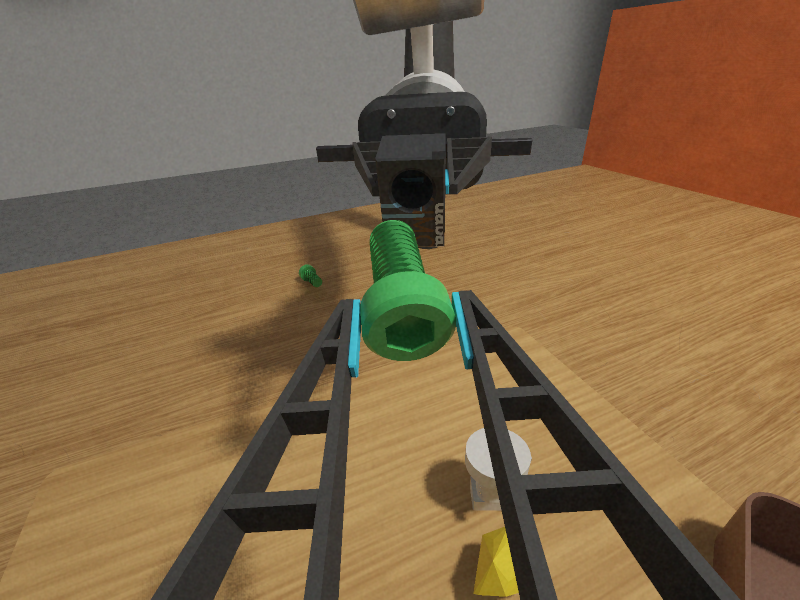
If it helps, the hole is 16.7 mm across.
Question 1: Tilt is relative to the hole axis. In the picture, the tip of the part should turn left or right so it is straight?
right

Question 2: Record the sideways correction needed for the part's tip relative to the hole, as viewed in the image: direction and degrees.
Right, 11°

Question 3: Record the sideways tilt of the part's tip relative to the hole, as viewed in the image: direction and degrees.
Left, 11°

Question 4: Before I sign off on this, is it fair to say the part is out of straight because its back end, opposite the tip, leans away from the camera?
No

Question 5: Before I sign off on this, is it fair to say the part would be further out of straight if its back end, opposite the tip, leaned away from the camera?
No

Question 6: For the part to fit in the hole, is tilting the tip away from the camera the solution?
No

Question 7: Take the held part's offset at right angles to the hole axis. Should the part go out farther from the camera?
No

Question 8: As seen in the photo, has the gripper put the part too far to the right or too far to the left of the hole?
It has put it too far to the left.

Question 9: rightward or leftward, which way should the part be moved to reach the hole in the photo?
rightward
